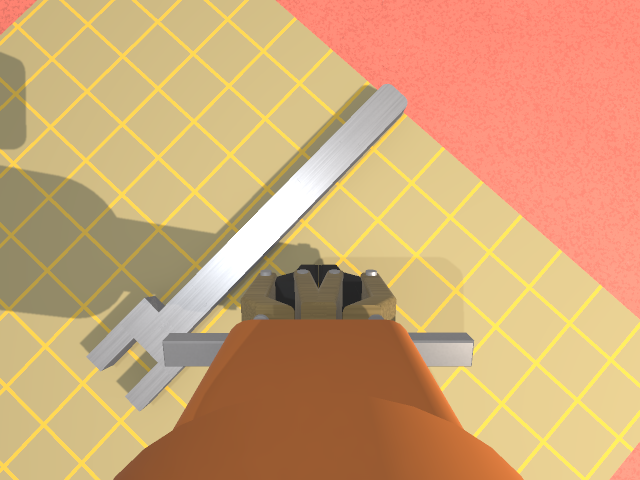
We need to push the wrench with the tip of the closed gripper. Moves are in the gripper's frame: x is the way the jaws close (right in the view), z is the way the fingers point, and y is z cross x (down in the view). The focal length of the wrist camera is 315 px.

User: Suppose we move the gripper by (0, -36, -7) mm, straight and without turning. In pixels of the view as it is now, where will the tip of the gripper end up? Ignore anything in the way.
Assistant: (318, 214)

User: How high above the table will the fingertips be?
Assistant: 20 mm

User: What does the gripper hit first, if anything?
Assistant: Nothing
